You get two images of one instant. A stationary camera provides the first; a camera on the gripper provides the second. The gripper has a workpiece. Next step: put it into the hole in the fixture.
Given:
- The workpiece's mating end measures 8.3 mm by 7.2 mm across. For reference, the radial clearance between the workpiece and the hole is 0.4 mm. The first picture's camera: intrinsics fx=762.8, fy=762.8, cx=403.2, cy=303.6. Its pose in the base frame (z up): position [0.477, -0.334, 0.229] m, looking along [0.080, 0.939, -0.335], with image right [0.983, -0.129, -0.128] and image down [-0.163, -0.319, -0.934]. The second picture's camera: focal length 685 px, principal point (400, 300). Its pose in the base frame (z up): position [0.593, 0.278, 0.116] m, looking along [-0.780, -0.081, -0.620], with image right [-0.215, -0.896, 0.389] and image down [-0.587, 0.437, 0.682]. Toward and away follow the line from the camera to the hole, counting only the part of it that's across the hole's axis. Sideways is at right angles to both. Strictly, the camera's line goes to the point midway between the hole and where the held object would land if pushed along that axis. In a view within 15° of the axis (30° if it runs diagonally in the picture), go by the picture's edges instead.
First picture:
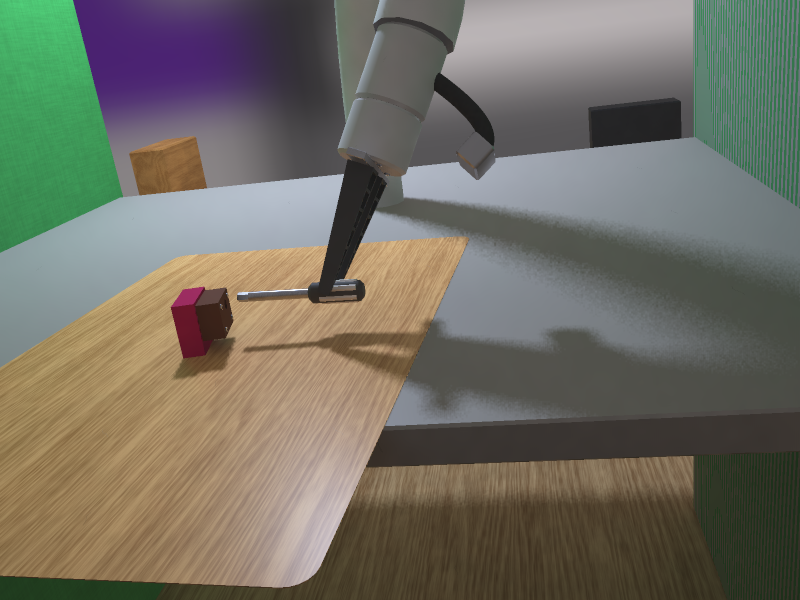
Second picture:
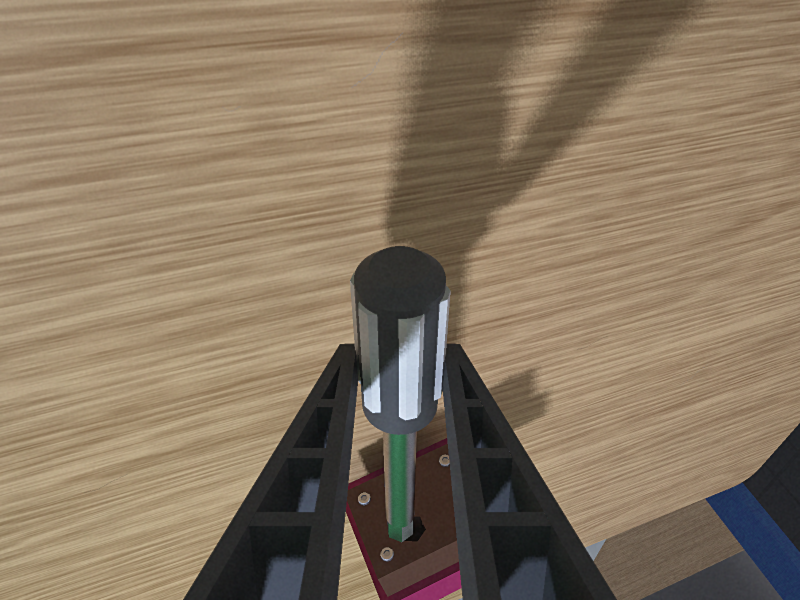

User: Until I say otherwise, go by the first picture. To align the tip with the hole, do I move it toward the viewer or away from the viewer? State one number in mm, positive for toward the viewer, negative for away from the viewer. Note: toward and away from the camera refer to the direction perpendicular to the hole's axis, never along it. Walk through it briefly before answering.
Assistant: The first picture: tip at (238, 297), hole at (225, 303)
The second picture: tip at (399, 529), hole at (411, 528)
Let g be the gap along the axis, d the offset away from the first picture's camera, and s the offset downward in the first picture
s ≈ -4.0 mm
In the first picture it looks 11.1 mm out along the axis: 0.98 g + 0.22 d = 11.1
In the second picture it looks -3.4 mm across the axis (right is positive): -0.97 d + 0.23 s = -3.4
Solving: g = 10.8 mm, d = 2.6 mm
=> 2.6

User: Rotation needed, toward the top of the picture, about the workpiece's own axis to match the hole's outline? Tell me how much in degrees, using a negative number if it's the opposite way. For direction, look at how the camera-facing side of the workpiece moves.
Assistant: -15

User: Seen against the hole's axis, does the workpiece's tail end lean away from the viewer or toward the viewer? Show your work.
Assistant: If it were straight, the workpiece would be seen about 78° from end-on
It's seen about 70° from end-on
Its tail end leans 78 - 70 = 8° toward the viewer, so its tip points away from the viewer
=> Toward
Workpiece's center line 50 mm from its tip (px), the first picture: (295, 294)
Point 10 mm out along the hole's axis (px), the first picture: (237, 302)
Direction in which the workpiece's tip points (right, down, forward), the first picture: [-0.99, 0.05, 0.14]
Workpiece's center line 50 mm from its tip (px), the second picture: (399, 438)
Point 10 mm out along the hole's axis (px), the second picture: (407, 516)
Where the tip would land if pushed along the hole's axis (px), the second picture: (404, 542)
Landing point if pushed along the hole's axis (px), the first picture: (225, 299)
